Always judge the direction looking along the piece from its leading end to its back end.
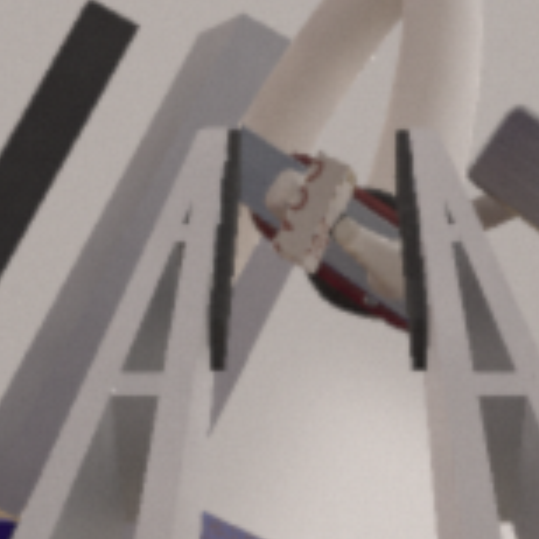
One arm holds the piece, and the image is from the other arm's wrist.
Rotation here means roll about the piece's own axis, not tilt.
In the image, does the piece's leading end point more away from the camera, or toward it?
toward
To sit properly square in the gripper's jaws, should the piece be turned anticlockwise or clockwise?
clockwise
